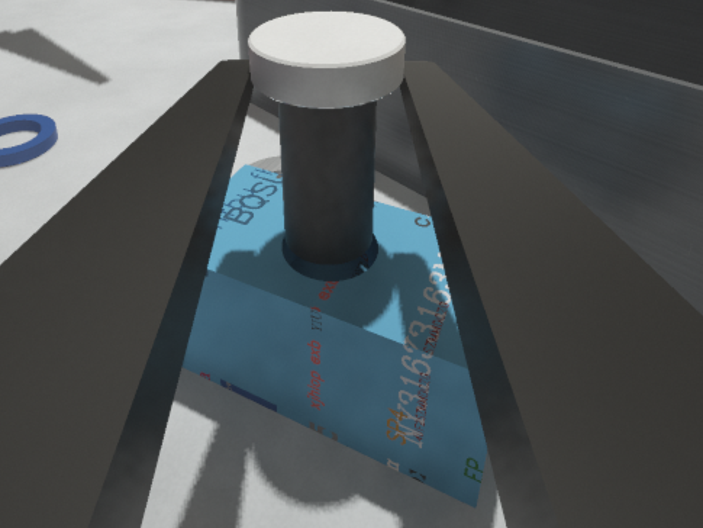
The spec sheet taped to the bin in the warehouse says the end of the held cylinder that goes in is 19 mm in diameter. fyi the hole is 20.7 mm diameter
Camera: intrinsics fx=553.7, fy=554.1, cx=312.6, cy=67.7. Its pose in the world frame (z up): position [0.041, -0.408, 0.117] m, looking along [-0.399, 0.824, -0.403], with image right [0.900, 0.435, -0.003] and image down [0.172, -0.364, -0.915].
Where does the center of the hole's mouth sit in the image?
[330, 245]

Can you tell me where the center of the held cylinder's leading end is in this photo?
[328, 233]

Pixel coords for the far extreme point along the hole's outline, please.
[330, 214]

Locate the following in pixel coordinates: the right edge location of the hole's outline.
[378, 246]

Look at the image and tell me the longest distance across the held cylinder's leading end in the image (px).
88

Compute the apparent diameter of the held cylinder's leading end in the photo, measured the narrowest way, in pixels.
59

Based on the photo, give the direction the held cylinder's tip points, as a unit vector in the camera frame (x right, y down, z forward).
[0.02, 0.92, 0.40]

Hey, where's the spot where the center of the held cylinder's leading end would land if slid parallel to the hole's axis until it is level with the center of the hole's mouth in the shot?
[328, 239]

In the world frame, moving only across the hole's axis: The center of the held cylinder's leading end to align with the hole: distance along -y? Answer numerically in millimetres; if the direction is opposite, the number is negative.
1.6

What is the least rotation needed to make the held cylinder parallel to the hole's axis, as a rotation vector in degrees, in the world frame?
[0, 1, 0]

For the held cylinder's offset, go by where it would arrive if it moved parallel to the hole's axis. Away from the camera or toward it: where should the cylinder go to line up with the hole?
Toward it

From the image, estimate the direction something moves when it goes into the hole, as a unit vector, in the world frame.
[0.00, 0.00, -1.00]

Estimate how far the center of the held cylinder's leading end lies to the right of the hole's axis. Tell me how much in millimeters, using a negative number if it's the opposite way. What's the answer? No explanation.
-0.3
